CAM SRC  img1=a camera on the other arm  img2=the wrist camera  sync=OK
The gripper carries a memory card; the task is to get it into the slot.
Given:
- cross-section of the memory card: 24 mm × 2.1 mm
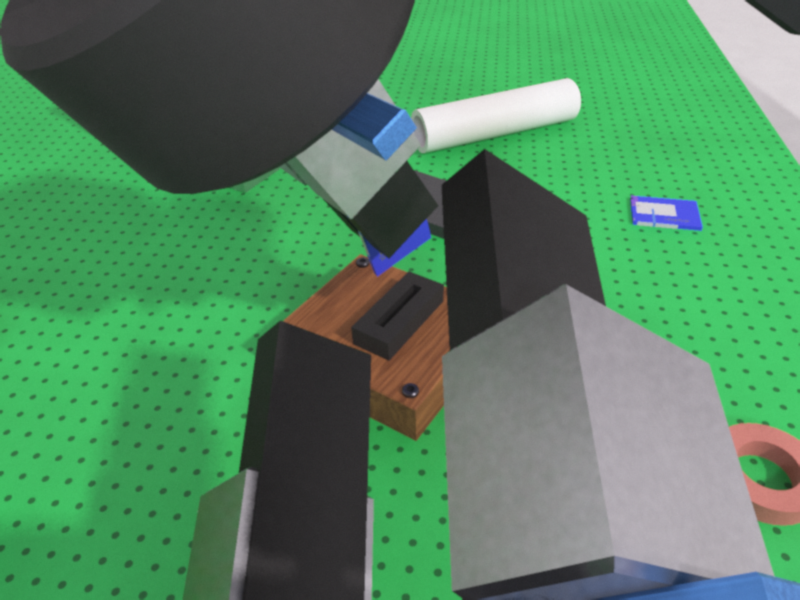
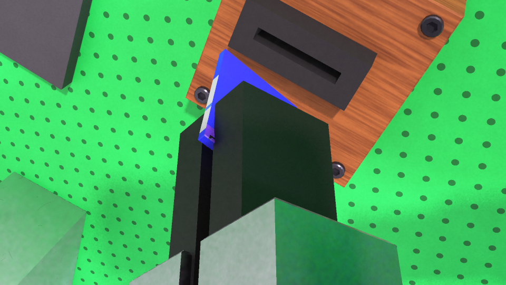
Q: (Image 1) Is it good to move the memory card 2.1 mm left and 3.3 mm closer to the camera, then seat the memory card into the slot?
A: No. Tilt the memory card's back end 10.2° right and 13.3° farther from the camera, pivoting on its leading end. Twist it 21.6° counterclockwise, as seen from its back end. Then make that move, and push it straight in.
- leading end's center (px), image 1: [403, 255]
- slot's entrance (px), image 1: [399, 304]
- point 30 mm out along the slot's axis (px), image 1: [396, 237]
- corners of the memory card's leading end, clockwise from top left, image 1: [374, 273], [427, 235], [431, 238], [377, 276]
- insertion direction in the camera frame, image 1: [0.03, 0.76, 0.65]
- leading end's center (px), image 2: [259, 80]
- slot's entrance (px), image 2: [296, 55]
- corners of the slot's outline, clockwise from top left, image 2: [258, 27], [341, 73], [335, 84], [253, 39]
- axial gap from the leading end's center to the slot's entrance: 19.9 mm
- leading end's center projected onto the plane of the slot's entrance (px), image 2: [284, 49]
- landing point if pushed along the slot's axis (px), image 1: [404, 299]
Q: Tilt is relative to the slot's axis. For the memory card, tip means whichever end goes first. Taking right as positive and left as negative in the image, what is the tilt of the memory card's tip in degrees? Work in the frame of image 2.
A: -15.1°
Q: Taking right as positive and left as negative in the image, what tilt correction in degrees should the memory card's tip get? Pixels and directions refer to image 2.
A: 15.1°
